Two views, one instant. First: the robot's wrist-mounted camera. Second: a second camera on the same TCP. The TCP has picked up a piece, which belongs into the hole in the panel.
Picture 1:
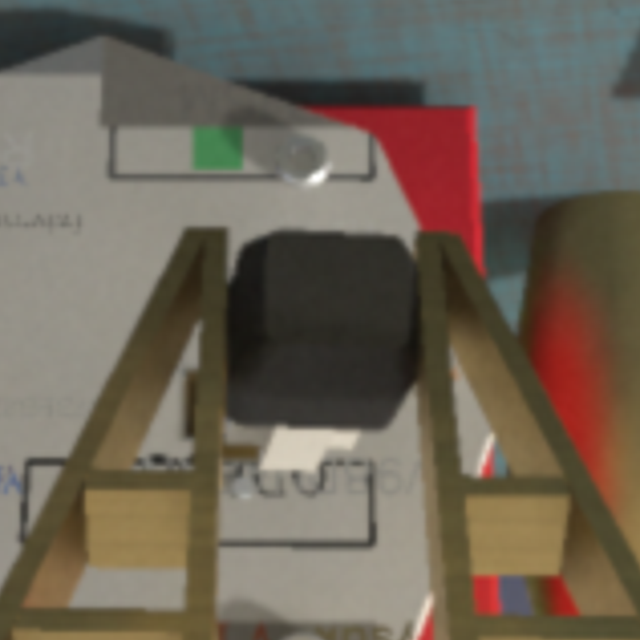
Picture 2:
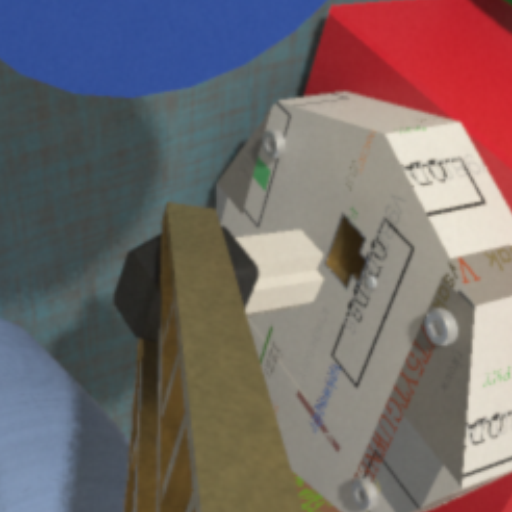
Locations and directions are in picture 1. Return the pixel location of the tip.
(287, 411)

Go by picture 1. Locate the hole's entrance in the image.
(244, 404)

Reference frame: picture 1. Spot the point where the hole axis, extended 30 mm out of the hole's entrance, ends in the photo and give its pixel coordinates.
(236, 289)

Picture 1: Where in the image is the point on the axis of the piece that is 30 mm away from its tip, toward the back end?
(332, 300)

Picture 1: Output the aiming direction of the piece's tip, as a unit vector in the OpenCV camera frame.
[-0.11, 0.44, 0.89]

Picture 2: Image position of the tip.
(301, 268)

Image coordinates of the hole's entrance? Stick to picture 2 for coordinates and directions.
(345, 251)

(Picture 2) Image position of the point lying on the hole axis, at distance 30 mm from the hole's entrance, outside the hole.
(201, 282)

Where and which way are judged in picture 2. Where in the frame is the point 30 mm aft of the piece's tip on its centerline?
(149, 291)

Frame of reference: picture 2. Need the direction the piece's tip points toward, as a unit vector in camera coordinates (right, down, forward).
[0.85, -0.06, 0.53]

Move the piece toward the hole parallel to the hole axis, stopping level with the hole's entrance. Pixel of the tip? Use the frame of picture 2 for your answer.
(369, 253)

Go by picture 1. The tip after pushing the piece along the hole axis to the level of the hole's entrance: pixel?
(288, 459)

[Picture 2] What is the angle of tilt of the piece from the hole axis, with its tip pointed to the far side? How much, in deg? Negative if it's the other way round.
6

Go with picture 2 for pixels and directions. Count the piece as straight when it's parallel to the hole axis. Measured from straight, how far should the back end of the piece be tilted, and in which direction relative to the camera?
6°, away from the camera

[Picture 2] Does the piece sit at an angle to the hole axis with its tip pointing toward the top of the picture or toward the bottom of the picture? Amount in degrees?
down, 3 degrees

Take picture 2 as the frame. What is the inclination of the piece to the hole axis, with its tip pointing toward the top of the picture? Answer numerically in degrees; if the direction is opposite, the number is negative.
-3

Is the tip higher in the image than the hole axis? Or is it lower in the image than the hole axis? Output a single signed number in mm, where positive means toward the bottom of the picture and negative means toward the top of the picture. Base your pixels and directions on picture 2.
1.2

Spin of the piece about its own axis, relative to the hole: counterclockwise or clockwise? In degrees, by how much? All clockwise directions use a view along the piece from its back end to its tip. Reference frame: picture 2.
0 degrees

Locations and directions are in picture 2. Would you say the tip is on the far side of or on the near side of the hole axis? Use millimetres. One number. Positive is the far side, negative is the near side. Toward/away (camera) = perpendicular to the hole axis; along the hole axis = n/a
-7.0

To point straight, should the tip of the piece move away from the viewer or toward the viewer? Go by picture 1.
toward

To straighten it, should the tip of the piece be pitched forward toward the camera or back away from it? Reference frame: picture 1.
The tip should be pitched forward toward the camera.
